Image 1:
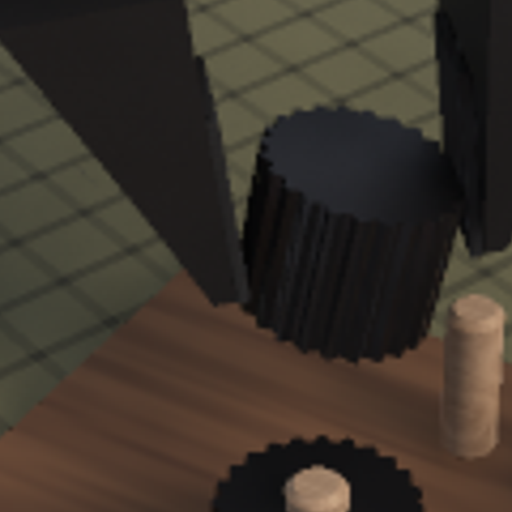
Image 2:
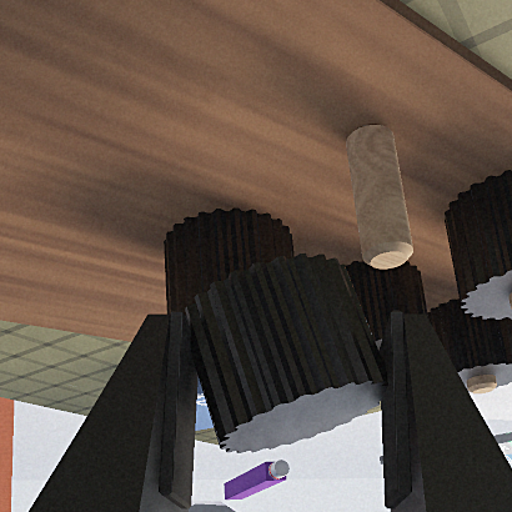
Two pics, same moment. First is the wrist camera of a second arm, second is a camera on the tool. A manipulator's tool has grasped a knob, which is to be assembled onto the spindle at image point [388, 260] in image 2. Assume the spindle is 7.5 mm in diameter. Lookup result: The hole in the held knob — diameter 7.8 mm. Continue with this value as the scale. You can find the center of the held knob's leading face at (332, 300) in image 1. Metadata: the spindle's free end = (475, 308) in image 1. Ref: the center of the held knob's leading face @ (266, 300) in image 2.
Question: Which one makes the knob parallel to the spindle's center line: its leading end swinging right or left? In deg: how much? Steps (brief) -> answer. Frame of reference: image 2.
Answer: Leading end at (266, 300)
10 mm back along its center line: (287, 362)
If it were straight, that would be at (272, 365)
The difference has a component of 15.5 px right
At about 7.07 px/mm, that's 15.5 / 7.07 = 2.2 mm
Its rear end leans asin(2.2 / 10) = 13° that way, so its leading end points left
Answer: right, 13°
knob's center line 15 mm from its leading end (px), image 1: (358, 192)
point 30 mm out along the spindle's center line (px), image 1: (487, 86)
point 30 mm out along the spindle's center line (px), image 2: (421, 462)
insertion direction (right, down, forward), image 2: [-0.10, -0.94, 0.32]
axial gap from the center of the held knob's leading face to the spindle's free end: 4.0 mm
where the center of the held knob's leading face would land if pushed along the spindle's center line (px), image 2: (263, 275)
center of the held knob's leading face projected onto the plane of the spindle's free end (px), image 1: (332, 328)
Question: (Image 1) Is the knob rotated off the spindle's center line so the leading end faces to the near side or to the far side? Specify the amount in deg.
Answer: near side, 3°
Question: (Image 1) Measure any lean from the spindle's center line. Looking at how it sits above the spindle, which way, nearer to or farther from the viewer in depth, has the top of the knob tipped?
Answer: Away from the viewer
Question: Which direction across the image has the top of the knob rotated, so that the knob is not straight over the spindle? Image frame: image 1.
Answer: Right
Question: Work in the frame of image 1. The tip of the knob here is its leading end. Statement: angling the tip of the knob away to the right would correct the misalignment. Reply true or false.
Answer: true
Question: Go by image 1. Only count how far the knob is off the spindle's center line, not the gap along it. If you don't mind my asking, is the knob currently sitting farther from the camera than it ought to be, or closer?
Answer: closer
